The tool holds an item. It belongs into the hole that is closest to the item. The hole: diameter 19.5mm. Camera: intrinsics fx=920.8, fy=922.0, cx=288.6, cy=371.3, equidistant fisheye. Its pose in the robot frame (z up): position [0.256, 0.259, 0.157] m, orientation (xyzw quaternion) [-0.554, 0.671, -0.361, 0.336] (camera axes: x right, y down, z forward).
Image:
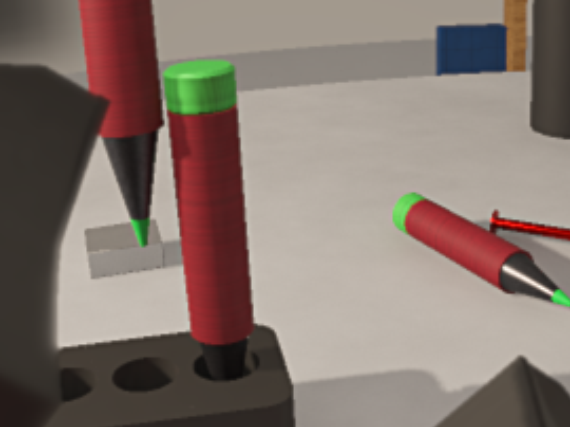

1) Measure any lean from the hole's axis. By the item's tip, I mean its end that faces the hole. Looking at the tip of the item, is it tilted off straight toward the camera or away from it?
Toward
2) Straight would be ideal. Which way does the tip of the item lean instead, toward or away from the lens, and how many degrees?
Toward the lens, 3°
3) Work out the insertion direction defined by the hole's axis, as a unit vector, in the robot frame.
[0.00, 0.00, -1.00]
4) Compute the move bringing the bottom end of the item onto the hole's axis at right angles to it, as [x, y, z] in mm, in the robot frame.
[0.3, 4.7, 0.0]
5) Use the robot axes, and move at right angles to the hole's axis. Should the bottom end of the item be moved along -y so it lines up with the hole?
No
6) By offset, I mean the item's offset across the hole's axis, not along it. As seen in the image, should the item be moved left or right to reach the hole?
Left
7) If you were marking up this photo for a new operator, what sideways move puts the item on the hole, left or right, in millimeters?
Left, 4.6 mm
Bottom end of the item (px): [143, 245]
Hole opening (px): [145, 374]
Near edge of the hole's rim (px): [147, 391]
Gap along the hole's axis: 39.6 mm
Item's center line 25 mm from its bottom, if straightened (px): [132, 157]
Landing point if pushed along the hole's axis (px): [161, 372]
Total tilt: 3°
